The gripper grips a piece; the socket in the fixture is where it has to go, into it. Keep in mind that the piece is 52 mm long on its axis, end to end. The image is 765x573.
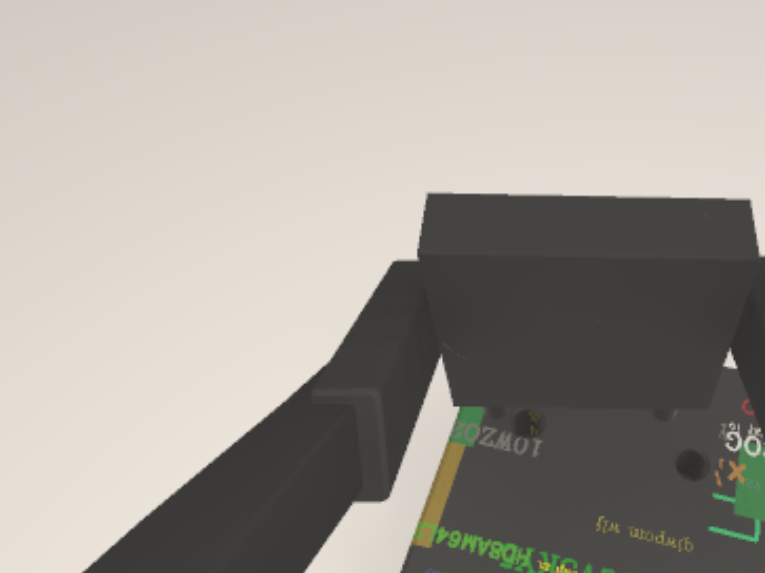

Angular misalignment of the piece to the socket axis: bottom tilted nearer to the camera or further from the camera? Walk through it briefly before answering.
If it were straight, the piece would be seen about 27° from end-on
It's seen about 24° from end-on
Its upper end leans 27 - 24 = 3° nearer to the camera, so its bottom points further from the camera
So: Further

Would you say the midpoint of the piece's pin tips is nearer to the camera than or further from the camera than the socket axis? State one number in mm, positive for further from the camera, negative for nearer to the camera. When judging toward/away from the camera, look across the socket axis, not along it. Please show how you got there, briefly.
Bottom at [580, 408], socket at [608, 442]
Gap along the axis ≈ 2.9 mm
Pushed straight in, it lands at [578, 416]
Its miss has a component of 18.8 px further from the camera
Scale that way ≈ 5.56 px/mm
Offset = 18.8 / 5.56 = 3.4 mm
So: 3.4

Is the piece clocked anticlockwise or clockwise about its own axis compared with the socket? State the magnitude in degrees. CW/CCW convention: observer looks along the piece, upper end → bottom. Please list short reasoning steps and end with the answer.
Across its bottom, its midline runs from [483, 407] to [676, 410]
Matched to the socket, that would run from [487, 387] to [675, 430]
So it's rolled about 13° anticlockwise
So: Anticlockwise, 13°

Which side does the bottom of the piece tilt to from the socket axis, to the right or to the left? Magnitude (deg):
Right, 2°
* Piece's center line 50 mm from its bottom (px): [588, 234]
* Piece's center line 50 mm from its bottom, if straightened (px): [610, 218]
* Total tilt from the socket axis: 4°
